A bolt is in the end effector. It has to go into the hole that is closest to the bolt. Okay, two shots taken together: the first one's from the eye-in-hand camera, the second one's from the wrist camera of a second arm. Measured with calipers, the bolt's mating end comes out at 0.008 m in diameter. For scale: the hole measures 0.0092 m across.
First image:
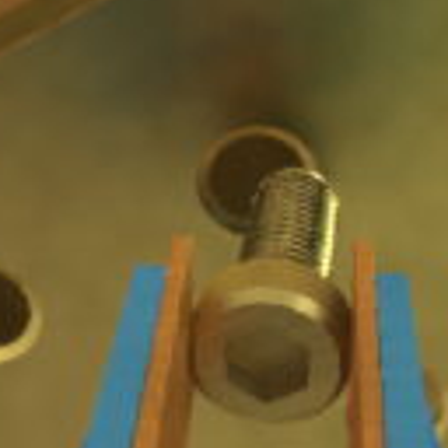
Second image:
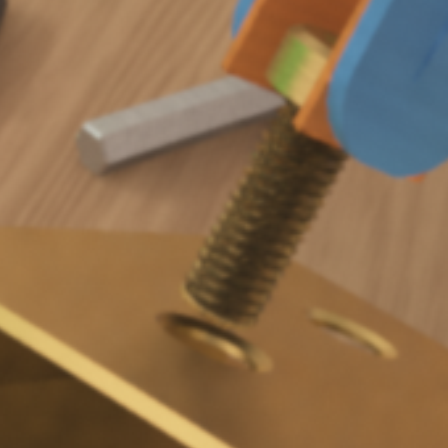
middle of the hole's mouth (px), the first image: (257, 182)
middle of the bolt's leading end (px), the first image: (297, 204)
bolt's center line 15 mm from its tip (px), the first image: (281, 285)
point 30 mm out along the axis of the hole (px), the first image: (272, 360)
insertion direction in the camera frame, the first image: [-0.09, -0.24, 0.97]
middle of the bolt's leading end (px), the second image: (216, 307)
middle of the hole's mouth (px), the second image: (214, 341)
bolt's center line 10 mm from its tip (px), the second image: (267, 216)
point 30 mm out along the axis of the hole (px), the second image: (350, 35)
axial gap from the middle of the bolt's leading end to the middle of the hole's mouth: 2.0 mm
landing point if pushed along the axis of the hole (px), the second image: (208, 327)
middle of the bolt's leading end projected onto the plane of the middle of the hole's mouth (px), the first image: (295, 194)

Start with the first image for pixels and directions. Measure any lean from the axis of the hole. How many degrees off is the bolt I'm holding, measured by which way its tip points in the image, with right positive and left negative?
8.3°

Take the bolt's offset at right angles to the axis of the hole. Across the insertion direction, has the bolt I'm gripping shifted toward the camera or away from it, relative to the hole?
It has shifted away from the camera.

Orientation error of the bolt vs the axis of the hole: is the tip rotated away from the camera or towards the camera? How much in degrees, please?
1.1° away
